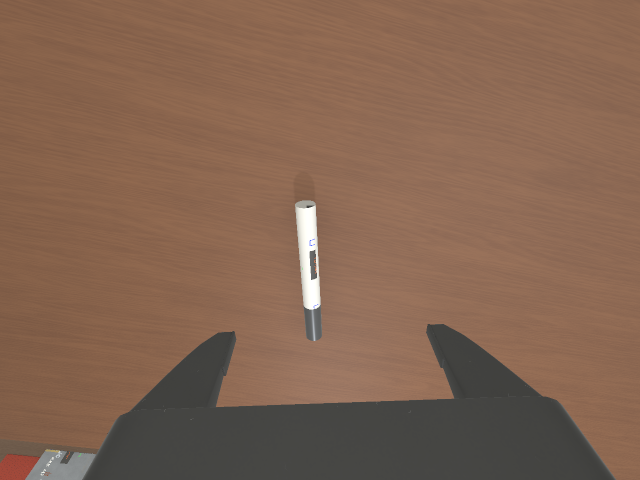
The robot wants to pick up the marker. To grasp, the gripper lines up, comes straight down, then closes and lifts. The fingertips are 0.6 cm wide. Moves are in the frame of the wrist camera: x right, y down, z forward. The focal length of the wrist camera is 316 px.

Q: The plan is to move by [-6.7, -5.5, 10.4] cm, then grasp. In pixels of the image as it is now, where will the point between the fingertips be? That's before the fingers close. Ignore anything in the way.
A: [242, 225]

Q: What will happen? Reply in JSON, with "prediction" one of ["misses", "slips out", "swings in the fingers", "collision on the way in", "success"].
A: {"prediction": "collision on the way in"}

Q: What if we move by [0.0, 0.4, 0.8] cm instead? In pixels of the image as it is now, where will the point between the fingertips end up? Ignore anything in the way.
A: [330, 333]

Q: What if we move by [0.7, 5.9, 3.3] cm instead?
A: [340, 418]

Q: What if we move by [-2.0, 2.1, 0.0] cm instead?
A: [287, 375]

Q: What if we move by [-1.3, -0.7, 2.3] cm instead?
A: [305, 306]
